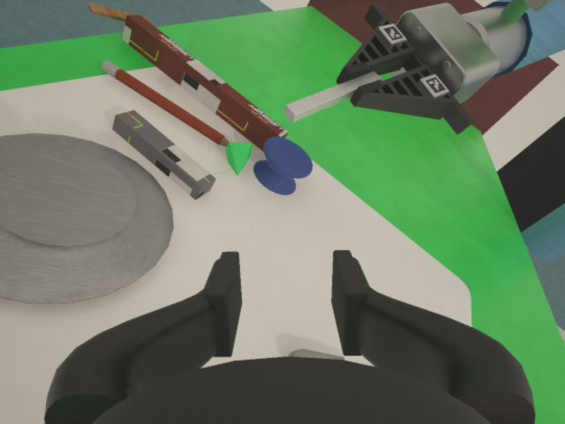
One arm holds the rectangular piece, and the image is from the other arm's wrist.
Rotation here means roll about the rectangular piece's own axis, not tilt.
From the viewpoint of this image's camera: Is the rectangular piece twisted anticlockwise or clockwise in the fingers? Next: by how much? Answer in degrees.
8° anticlockwise

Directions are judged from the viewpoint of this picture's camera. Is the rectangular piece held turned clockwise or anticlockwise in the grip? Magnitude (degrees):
8° anticlockwise

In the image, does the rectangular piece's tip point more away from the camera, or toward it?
Toward
